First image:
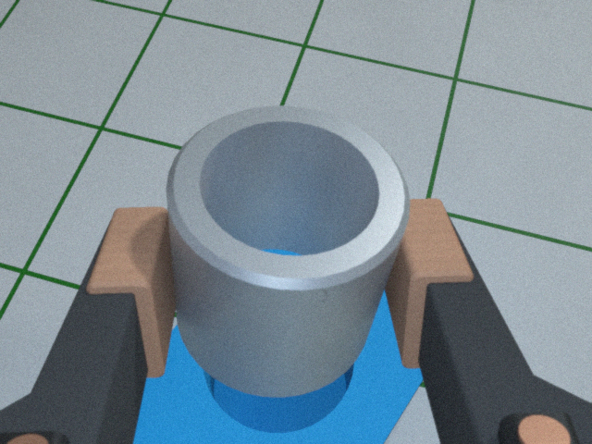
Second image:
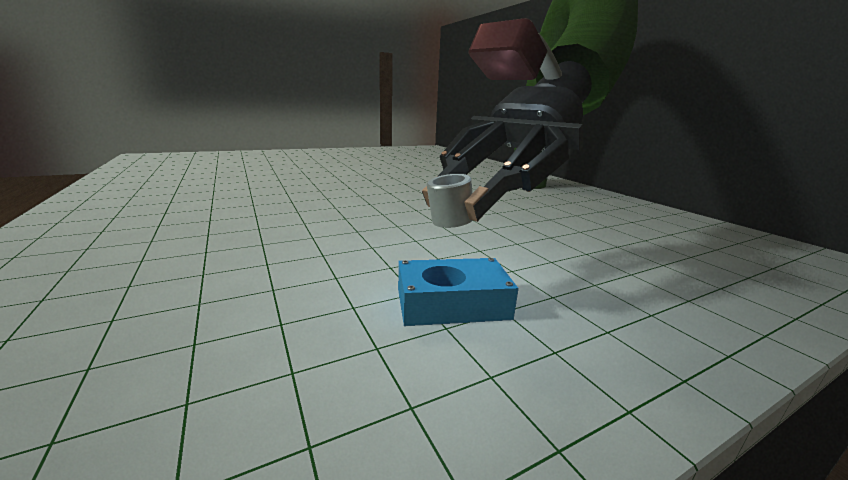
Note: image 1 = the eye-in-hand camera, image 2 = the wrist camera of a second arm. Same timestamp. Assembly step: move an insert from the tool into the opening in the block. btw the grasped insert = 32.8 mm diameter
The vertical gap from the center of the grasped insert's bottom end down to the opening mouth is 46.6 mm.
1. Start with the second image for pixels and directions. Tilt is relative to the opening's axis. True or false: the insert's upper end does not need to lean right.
false
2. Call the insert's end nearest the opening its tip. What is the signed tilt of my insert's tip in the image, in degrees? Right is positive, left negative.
10°
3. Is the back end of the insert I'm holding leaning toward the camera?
Yes.
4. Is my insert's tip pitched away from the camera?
Yes.
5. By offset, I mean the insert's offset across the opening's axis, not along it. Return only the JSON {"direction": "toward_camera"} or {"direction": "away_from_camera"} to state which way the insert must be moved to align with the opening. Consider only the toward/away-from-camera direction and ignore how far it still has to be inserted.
{"direction": "toward_camera"}
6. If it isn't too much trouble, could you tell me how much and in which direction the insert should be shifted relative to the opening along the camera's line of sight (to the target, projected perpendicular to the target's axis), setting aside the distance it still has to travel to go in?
5.1 mm toward the camera
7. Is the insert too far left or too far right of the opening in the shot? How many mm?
Right, 4.3 mm
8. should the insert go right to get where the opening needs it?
no
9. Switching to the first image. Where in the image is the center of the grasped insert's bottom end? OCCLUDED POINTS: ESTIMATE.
[274, 306]
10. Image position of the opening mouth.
[278, 355]
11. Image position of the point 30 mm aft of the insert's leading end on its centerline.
[289, 187]
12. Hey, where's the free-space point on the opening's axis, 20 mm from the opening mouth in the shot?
[277, 324]
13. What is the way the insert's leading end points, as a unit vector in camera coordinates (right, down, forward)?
[-0.09, 0.63, 0.77]
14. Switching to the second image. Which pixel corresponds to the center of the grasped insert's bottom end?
[453, 218]
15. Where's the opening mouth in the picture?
[443, 275]
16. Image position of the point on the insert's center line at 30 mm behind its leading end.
[448, 181]
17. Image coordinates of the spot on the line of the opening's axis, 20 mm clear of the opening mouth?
[445, 252]
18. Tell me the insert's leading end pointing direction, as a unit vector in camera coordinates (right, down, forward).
[0.15, 0.90, 0.42]
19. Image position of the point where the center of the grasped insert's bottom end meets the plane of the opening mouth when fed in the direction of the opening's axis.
[449, 273]
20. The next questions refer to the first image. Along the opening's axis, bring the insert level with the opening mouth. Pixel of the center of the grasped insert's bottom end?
[278, 383]
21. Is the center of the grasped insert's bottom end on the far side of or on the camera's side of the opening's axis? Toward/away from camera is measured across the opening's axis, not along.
Camera's side
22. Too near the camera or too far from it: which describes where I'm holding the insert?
Too near the camera.
